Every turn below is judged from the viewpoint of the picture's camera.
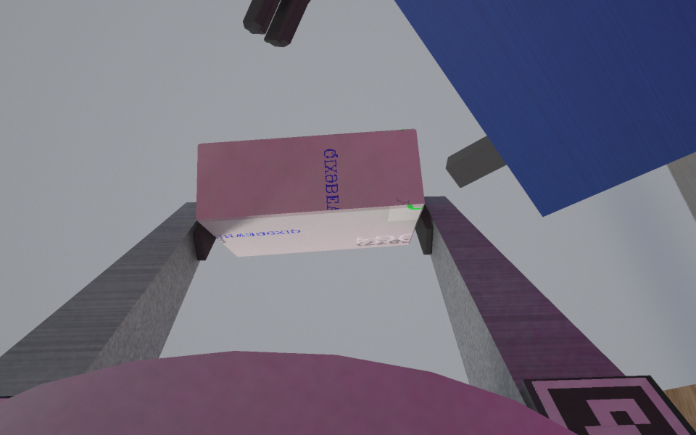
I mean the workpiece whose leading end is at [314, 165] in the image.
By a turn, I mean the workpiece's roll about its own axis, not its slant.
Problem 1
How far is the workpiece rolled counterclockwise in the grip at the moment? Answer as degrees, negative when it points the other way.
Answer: +2
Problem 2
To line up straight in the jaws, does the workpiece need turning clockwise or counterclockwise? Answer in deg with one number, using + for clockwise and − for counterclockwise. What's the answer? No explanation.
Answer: +2
